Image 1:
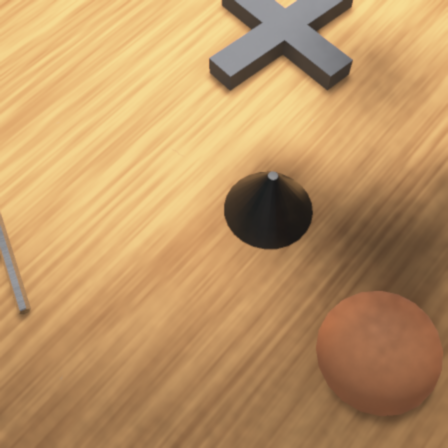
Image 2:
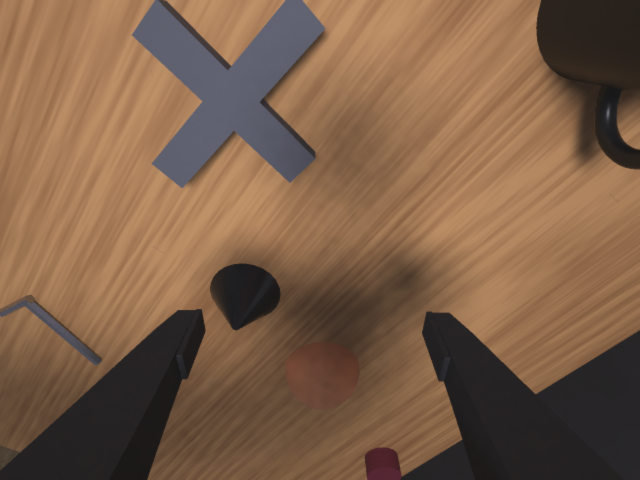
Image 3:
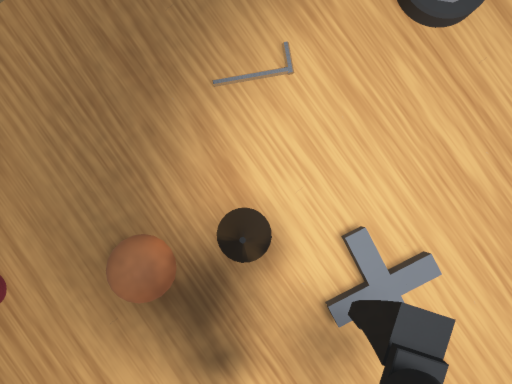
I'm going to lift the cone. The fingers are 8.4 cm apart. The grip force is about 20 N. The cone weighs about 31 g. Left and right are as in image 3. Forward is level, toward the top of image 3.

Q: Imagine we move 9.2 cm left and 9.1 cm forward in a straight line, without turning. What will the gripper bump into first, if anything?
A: Nothing
